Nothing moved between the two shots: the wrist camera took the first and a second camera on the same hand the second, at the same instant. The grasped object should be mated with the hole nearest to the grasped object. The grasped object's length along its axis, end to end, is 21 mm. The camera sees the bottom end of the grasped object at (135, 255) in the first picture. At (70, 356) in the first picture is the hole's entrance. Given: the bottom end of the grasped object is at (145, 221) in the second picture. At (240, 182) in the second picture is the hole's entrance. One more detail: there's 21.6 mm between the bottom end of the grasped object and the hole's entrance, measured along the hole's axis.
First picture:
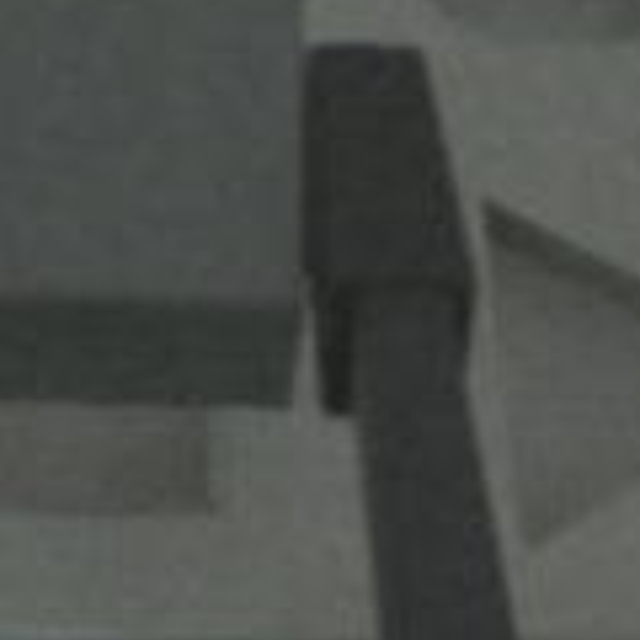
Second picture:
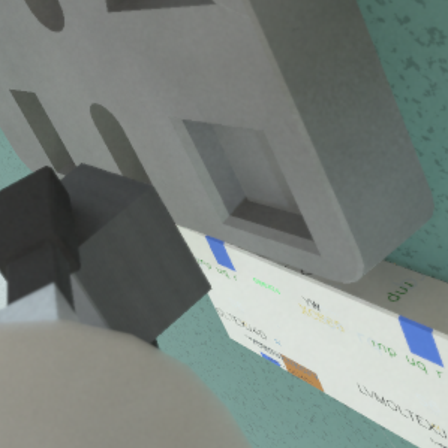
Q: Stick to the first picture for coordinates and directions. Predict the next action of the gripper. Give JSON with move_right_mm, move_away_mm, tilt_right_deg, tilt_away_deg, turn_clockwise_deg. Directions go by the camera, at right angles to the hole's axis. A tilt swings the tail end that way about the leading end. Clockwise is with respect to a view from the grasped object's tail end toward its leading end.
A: {"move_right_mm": -5.8, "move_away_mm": 0.0, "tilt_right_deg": 3, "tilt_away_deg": 0, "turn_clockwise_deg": -2}
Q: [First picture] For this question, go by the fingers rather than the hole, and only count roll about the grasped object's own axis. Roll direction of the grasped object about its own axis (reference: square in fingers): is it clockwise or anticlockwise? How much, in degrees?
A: Clockwise, 1.6 deg
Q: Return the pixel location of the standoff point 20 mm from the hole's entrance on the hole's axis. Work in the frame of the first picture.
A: (62, 268)
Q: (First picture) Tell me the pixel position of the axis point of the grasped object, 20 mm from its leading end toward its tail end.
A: (123, 135)
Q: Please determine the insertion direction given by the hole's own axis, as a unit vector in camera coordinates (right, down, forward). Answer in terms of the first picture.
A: [-0.05, 0.52, 0.85]
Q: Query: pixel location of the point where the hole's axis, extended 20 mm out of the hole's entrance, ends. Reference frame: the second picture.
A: (165, 240)
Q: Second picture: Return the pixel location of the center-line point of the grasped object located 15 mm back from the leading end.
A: (87, 270)
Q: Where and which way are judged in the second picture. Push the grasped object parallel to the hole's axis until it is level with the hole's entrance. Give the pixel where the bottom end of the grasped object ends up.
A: (227, 158)
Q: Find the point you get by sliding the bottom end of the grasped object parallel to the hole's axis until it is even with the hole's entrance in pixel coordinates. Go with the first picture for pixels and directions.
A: (133, 353)
